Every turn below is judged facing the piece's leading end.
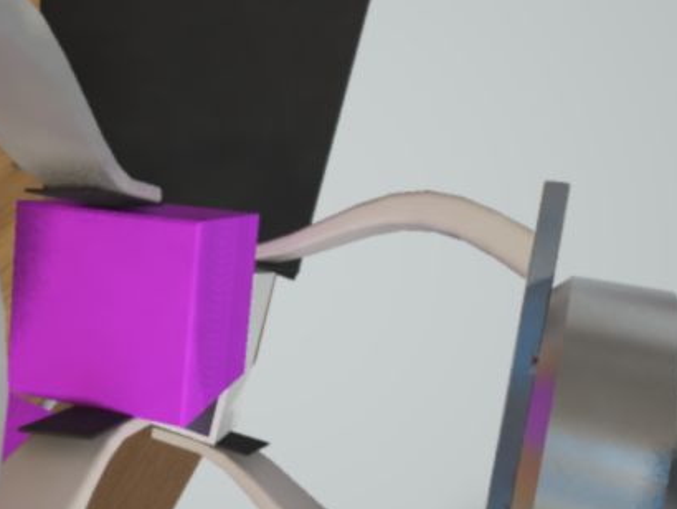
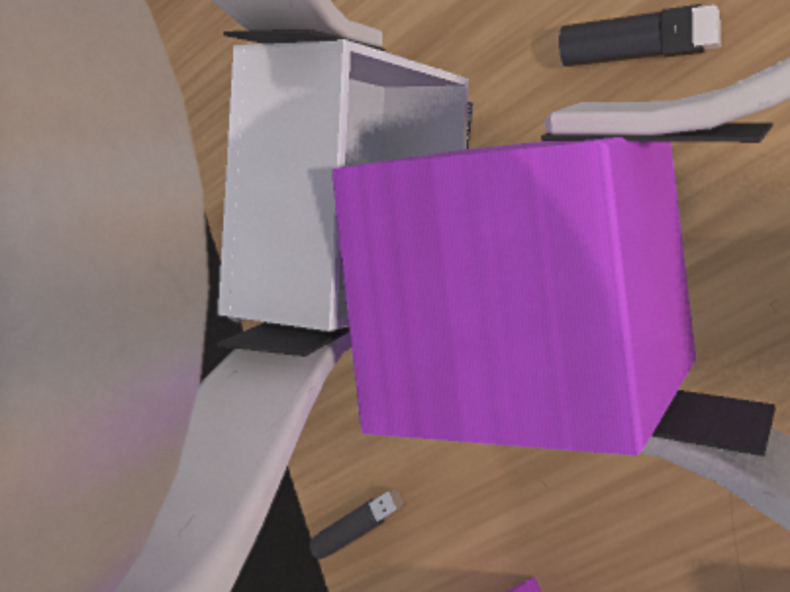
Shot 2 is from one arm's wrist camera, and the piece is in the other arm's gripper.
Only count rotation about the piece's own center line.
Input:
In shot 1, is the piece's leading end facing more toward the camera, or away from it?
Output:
Away

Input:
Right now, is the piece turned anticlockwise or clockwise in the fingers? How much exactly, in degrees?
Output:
Anticlockwise, 6°

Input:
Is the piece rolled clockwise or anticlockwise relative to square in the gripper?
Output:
Anticlockwise
